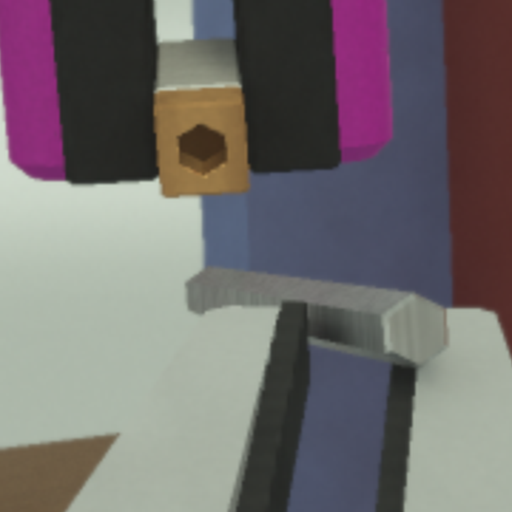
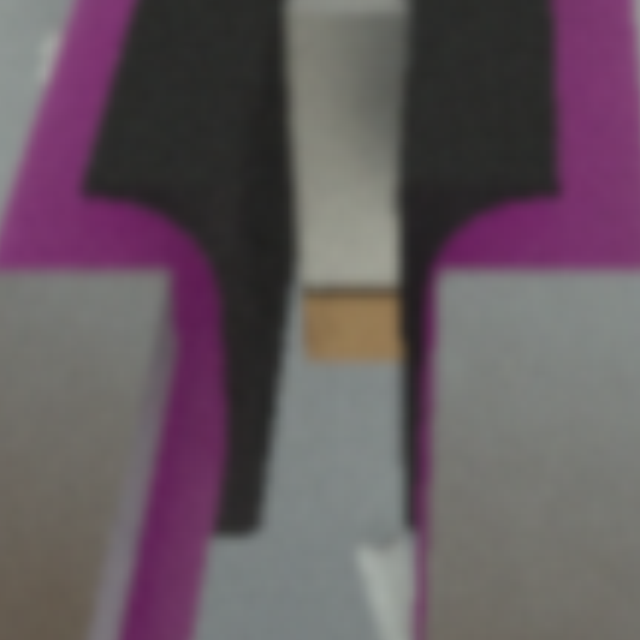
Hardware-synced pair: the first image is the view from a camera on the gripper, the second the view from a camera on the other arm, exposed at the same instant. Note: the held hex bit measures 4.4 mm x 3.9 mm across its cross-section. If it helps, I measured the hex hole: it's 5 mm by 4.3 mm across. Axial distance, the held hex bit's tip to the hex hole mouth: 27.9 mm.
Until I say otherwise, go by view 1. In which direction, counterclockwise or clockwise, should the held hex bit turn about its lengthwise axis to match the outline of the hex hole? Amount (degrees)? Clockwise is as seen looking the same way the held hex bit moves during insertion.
counterclockwise, 1 degree

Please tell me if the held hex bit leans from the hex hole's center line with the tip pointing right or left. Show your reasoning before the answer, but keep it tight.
Tip at (209, 293)
30 mm back along its center line: (318, 313)
If it were straight, that would be at (215, 433)
The difference has a component of 108.1 px right
At about 15.28 px/mm, that's 108.1 / 15.28 = 7.1 mm
Its back end leans asin(7.1 / 30) = 14° that way, so its tip points left
Answer: left

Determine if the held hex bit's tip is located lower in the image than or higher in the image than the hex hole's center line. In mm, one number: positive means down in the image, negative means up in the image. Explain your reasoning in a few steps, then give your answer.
Tip at (209, 293), hex hole at (202, 150)
Gap along the axis ≈ 27.9 mm
Pushed straight in, it lands at (205, 201)
Its miss has a component of 51.0 px down in the image
Scale that way ≈ 10.41 px/mm
Offset = 51.0 / 10.41 = 4.9 mm
Answer: 4.9

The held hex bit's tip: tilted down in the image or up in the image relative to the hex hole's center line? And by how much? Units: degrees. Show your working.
Tip at (209, 293)
30 mm back along its center line: (318, 313)
If it were straight, that would be at (215, 433)
The difference has a component of 105.5 px up in the image
At about 14.17 px/mm, that's 105.5 / 14.17 = 7.4 mm
Its back end leans asin(7.4 / 30) = 14° that way, so its tip points down in the image
Answer: down, 14 degrees
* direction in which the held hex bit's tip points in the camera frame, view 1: [-0.37, -0.04, 0.93]
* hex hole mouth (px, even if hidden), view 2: (365, 318)
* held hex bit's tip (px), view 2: (378, 531)
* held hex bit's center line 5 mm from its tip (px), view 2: (394, 585)
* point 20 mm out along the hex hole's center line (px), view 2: (373, 513)
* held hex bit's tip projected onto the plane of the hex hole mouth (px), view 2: (368, 268)
